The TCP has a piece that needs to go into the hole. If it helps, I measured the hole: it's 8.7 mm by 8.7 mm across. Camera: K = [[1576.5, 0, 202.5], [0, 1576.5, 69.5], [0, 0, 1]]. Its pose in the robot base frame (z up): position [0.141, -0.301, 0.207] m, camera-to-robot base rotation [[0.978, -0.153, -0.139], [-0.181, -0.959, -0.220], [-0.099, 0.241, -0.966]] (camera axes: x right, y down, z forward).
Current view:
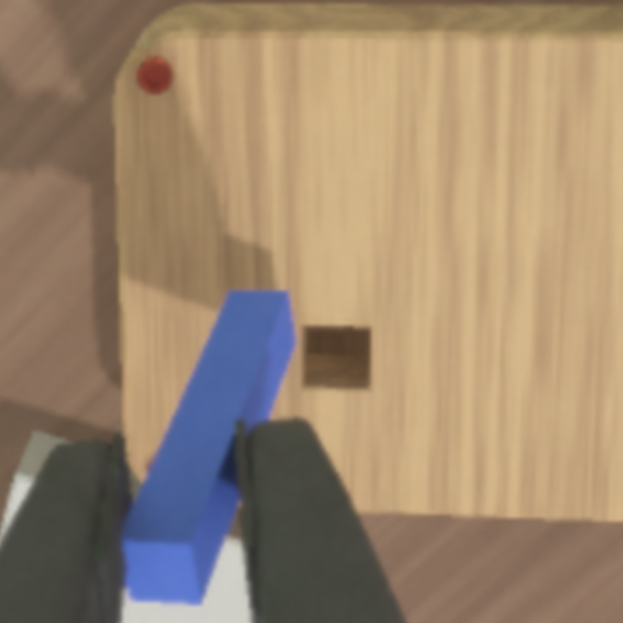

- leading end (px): (262, 316)
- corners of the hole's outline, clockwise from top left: (303, 326), (370, 327), (370, 389), (303, 387)
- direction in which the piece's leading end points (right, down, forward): [0.25, -0.41, 0.88]
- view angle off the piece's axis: 36 degrees
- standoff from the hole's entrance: 5.6 mm
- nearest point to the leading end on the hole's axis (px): (335, 376)
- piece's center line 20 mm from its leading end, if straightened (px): (251, 385)
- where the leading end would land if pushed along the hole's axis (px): (265, 299)

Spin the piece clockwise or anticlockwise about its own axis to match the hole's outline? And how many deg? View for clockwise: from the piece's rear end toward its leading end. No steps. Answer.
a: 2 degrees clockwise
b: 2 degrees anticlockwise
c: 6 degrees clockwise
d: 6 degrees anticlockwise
c

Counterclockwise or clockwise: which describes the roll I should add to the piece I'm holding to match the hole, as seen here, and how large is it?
Clockwise, 6°.

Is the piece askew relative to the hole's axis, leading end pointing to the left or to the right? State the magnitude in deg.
8 degrees right

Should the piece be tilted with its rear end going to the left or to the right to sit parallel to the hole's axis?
right

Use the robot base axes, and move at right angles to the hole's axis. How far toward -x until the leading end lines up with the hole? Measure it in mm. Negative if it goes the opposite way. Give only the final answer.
-7.7

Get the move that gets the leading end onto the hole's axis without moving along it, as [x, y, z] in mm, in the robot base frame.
[7.7, -9.3, 0.0]

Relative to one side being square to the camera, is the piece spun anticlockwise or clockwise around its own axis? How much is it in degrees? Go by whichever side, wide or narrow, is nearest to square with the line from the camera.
26 degrees anticlockwise

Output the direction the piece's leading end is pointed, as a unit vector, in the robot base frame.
[0.19, 0.15, -0.97]

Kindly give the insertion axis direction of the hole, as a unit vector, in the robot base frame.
[0.00, 0.00, -1.00]

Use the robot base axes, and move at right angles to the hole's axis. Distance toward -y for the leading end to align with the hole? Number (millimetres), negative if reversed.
9.3

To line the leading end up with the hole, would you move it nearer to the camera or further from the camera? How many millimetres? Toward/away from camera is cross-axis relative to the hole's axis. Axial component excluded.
7.0 mm further

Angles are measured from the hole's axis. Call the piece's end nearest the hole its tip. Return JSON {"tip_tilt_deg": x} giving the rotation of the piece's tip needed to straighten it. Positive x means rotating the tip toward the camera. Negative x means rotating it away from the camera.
{"tip_tilt_deg": -11}

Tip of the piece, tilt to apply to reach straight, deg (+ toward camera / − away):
-11°

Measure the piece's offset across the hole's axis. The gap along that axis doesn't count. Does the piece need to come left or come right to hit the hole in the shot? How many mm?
Right, 9.8 mm
